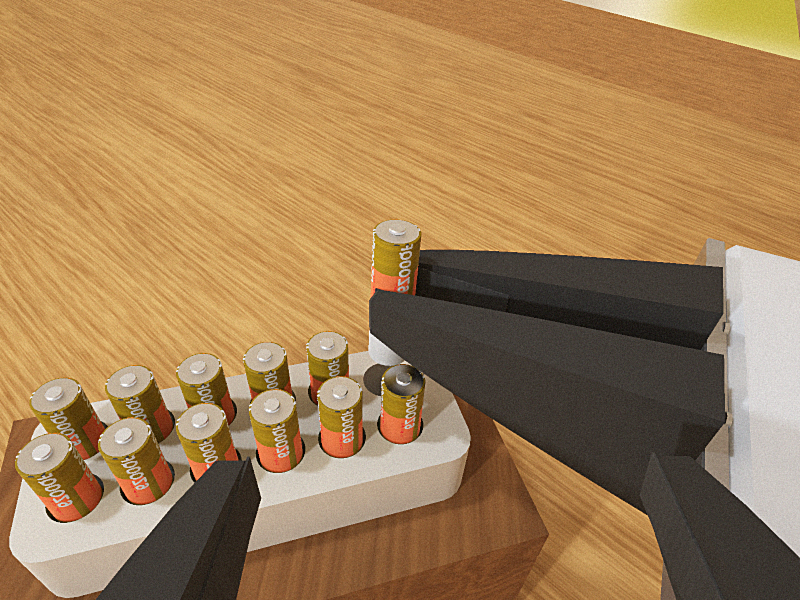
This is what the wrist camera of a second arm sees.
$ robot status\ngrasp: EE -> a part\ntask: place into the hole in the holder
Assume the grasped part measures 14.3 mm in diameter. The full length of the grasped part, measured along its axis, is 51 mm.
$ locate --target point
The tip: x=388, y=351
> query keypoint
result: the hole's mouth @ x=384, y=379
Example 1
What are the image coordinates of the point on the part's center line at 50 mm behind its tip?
x=397, y=231
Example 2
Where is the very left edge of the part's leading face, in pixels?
x=368, y=350
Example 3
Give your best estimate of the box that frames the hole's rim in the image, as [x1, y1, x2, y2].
[363, 362, 406, 396]
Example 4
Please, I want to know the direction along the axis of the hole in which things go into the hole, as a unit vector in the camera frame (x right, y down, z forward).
[-0.04, 0.73, 0.68]
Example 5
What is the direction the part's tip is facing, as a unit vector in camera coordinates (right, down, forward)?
[-0.06, 0.77, 0.64]
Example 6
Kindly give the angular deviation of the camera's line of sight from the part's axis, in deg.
45°
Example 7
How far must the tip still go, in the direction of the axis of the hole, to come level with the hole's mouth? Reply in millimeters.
21 mm
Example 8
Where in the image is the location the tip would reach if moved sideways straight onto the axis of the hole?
x=386, y=342
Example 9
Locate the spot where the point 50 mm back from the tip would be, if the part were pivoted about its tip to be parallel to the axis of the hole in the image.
x=393, y=236
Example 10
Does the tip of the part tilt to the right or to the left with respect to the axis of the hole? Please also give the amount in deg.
Left, 1°
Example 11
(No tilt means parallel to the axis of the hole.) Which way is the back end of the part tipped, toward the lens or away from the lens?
Away from the lens
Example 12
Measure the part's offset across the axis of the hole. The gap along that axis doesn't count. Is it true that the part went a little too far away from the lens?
No
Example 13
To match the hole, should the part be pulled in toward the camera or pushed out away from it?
Pushed out
